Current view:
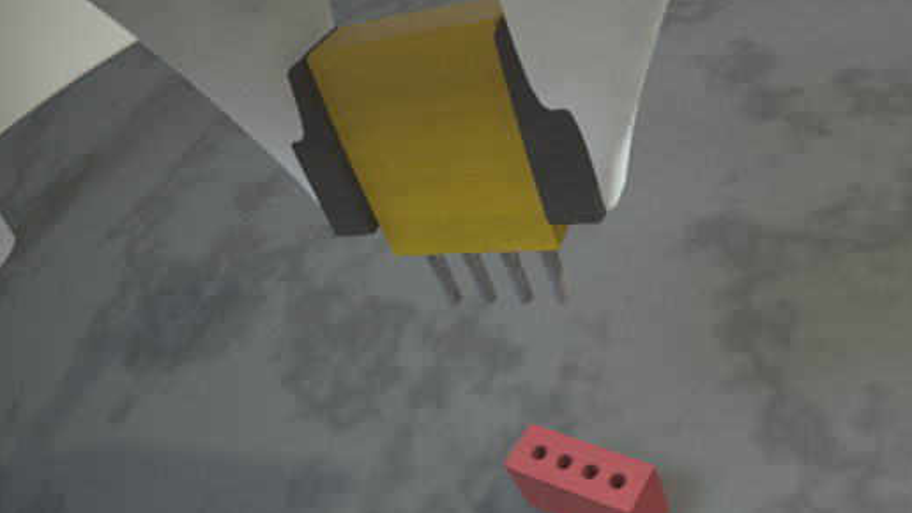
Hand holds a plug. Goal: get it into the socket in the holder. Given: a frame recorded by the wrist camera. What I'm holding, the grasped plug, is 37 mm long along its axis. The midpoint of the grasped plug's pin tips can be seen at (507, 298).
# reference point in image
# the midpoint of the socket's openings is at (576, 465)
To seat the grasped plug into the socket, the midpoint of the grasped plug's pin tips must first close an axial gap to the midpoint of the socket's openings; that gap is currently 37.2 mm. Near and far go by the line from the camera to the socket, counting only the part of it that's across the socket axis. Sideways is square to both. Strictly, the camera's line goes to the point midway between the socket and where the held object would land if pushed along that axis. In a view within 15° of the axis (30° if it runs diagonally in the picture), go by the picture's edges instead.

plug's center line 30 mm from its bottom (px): (426, 85)
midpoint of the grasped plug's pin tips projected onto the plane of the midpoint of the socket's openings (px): (582, 462)

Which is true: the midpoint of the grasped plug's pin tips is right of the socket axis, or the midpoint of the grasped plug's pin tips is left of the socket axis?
right

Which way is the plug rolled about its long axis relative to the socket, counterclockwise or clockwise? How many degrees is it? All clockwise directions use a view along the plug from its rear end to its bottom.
counterclockwise, 17.0°
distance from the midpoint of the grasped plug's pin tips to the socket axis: 1.0 mm
